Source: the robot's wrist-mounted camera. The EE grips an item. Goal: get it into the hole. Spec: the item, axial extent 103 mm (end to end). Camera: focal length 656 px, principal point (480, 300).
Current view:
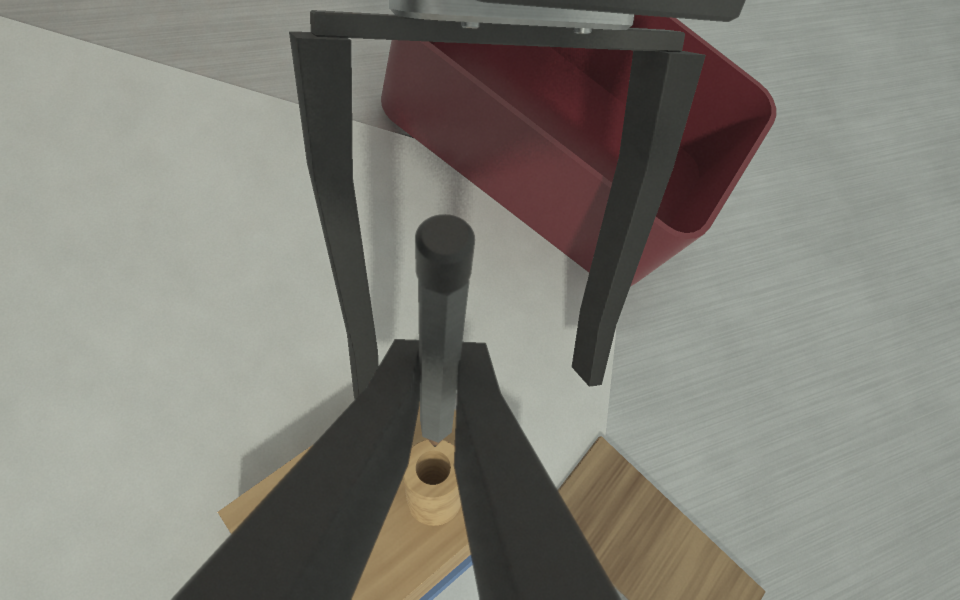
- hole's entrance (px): (433, 467)
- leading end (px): (434, 445)
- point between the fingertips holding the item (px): (439, 374)
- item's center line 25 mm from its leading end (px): (436, 415)
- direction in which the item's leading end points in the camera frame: [-0.07, 0.49, 0.87]
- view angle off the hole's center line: 19°
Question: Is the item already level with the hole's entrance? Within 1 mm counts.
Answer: no
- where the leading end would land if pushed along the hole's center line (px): (435, 467)
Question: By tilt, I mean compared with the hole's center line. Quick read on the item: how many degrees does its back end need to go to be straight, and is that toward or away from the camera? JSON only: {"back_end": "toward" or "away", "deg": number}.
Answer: {"back_end": "away", "deg": 4}
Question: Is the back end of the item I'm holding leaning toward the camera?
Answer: Yes.
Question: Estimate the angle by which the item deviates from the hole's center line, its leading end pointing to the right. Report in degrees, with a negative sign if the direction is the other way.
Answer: -1
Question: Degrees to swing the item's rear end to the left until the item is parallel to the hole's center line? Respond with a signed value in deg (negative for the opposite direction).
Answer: 1
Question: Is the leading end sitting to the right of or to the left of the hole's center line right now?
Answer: right
